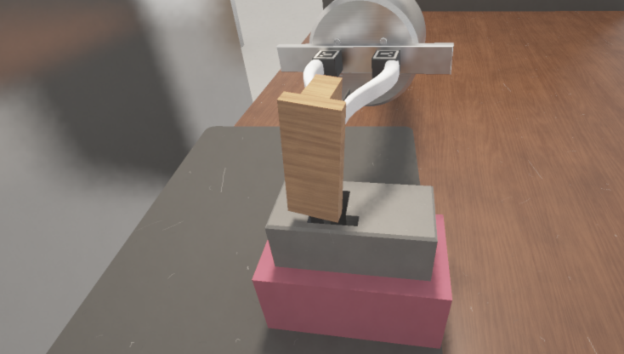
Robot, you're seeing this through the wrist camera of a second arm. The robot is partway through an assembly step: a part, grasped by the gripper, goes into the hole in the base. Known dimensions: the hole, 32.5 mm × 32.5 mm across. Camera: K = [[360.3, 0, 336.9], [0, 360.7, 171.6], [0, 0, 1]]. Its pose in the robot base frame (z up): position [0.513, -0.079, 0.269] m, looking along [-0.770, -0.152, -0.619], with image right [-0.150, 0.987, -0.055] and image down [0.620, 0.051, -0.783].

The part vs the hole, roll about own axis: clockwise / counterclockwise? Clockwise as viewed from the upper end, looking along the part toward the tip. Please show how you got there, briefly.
Across its tip, its midline runs from (297, 193) to (345, 204)
Matched to the hole, that would run from (296, 195) to (345, 201)
So it's rolled about 8° clockwise
=> Clockwise
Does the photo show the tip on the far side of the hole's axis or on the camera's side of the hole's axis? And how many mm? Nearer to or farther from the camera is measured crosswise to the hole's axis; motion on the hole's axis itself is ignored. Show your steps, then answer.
Tip at (320, 198), hole at (335, 206)
Gap along the axis ≈ 9.6 mm
Pushed straight in, it lands at (322, 209)
Its miss has a component of 1.7 px towards the camera
Scale that way ≈ 1.06 px/mm
Offset = 1.7 / 1.06 = 1.6 mm
=> Camera's side, 1.6 mm
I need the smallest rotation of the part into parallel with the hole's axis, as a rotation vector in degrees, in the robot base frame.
[5, -1, 0]
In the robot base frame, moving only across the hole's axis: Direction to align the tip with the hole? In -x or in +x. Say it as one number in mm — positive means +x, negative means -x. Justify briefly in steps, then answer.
Move right ≈ 9.3 mm, along [-0.23, 0.97, 0.00]
Move away from the camera ≈ 1.6 mm, along [-0.97, -0.23, 0.00]
x: 9.3 × -0.23 + 1.6 × -0.97 = -3.7 mm
=> -3.7
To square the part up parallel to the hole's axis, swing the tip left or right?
Right
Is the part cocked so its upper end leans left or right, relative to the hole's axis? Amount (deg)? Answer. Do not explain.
Right, 4°
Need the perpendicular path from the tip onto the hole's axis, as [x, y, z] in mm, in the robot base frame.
[-3.8, 8.7, 0.0]
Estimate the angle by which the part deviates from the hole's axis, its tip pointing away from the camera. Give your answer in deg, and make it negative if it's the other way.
2
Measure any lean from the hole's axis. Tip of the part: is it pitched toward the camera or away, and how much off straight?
Away, 2°
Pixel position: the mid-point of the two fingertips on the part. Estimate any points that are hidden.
(316, 126)
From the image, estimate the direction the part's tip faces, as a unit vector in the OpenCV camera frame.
[-0.02, 0.76, 0.65]
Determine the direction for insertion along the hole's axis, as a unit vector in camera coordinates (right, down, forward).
[0.06, 0.78, 0.62]
